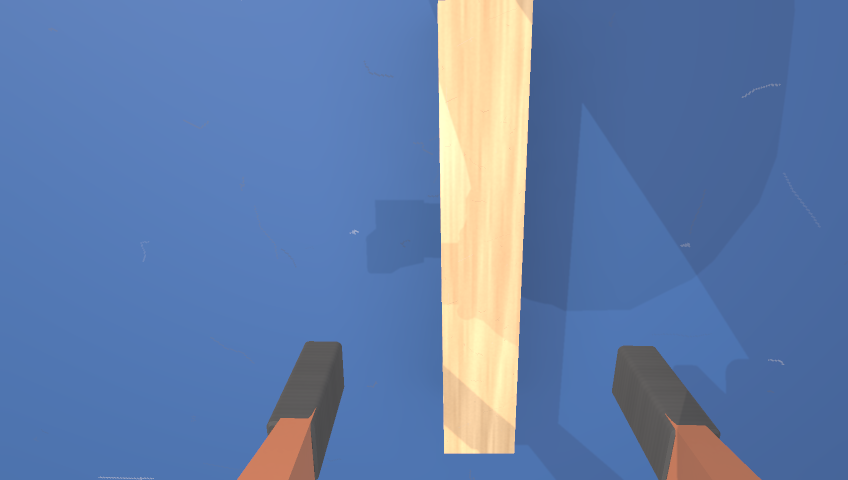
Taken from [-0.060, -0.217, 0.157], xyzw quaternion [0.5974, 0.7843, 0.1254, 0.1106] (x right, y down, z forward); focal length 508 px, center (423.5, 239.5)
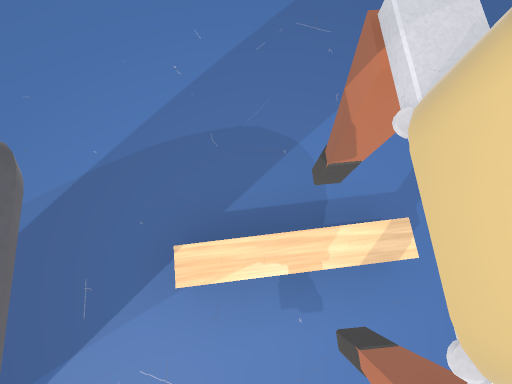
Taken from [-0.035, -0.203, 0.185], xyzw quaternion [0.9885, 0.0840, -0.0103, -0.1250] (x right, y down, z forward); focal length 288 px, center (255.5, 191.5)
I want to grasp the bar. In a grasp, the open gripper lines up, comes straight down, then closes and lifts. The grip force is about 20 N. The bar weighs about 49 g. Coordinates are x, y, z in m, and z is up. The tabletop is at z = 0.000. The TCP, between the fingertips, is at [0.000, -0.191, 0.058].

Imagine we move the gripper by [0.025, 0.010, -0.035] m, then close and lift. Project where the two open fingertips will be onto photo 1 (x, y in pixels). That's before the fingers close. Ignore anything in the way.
[379, 376] and [577, 379]

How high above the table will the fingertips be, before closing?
0.023 m

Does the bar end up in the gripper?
Yes

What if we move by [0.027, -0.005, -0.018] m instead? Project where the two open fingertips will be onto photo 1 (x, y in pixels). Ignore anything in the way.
[318, 404] and [539, 408]

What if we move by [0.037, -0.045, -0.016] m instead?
[165, 405] and [387, 409]

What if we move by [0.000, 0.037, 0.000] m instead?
[500, 404] and [767, 408]

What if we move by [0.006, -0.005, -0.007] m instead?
[325, 365] and [577, 369]

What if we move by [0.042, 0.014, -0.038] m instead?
[378, 417] and [566, 420]

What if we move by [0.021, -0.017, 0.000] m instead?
[253, 420] and [510, 425]
